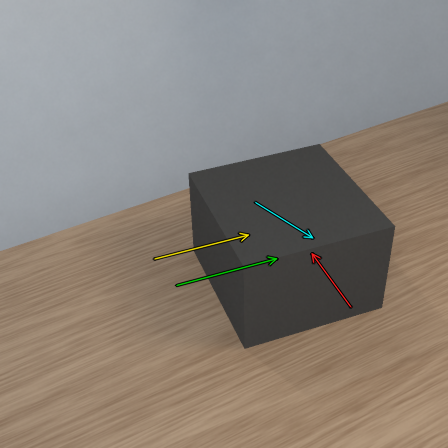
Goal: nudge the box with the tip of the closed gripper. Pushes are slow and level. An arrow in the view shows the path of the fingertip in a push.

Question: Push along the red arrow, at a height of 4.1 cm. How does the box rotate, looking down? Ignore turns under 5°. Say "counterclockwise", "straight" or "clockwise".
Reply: counterclockwise
